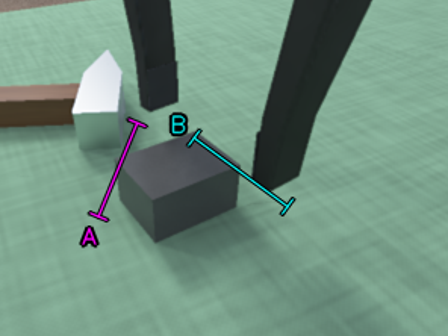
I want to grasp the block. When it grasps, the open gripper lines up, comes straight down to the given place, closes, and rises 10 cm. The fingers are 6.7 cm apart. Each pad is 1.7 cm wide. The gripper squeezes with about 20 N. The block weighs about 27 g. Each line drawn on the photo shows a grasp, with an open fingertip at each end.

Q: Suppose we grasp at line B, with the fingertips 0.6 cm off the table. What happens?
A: The fingers miss it, and close on air.
